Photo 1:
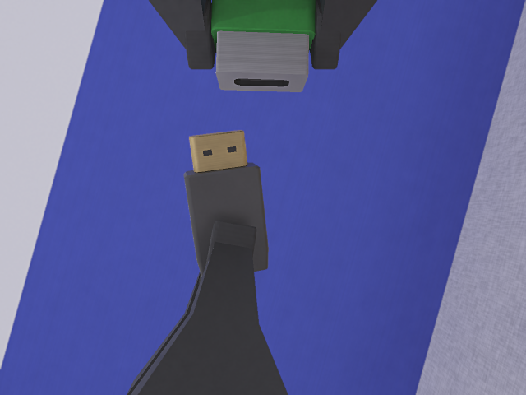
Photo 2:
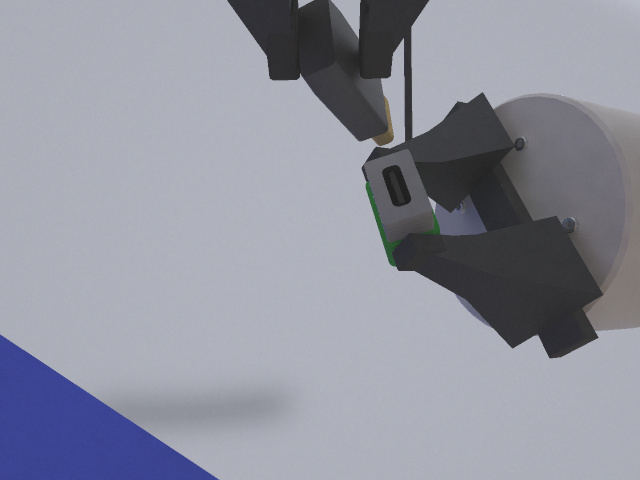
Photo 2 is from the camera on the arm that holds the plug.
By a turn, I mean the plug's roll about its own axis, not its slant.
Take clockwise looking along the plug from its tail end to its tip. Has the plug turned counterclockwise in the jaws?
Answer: Yes
